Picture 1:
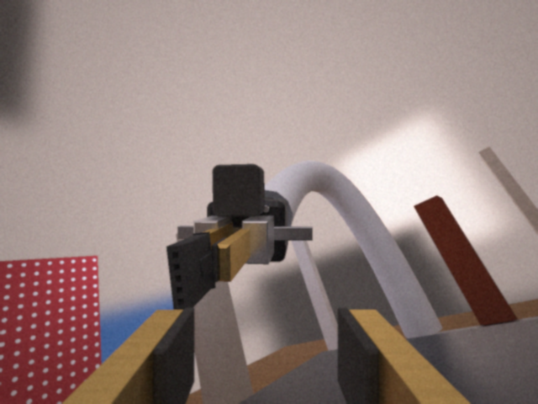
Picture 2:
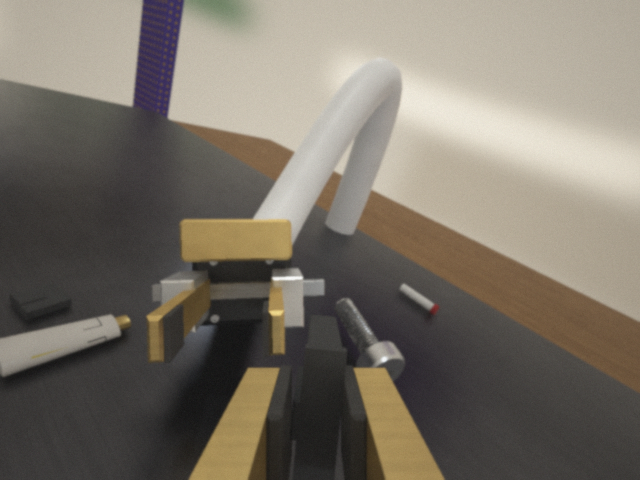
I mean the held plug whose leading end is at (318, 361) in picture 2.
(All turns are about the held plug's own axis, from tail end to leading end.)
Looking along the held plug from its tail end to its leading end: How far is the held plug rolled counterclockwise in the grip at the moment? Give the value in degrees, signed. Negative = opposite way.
-6
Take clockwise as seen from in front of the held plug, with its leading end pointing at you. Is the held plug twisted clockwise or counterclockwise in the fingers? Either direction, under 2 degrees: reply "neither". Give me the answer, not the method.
Counterclockwise
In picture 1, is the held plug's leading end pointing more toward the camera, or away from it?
Toward
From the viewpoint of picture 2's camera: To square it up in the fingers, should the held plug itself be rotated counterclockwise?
Yes
